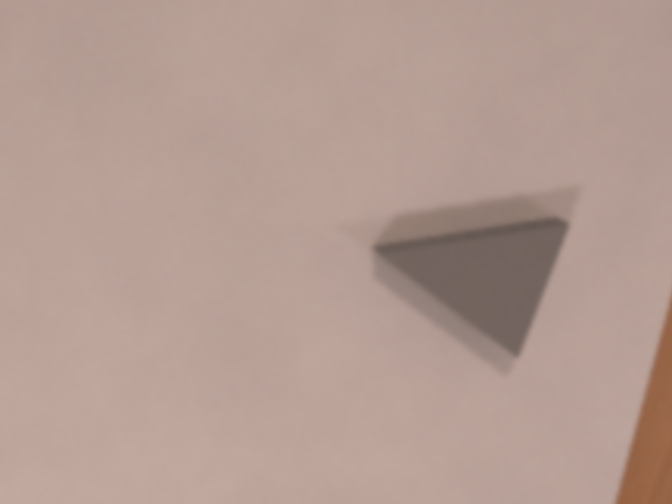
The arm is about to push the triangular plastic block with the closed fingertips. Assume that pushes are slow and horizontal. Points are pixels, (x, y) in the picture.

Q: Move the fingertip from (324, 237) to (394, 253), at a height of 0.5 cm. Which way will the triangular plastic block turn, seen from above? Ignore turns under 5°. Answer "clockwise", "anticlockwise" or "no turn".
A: no turn
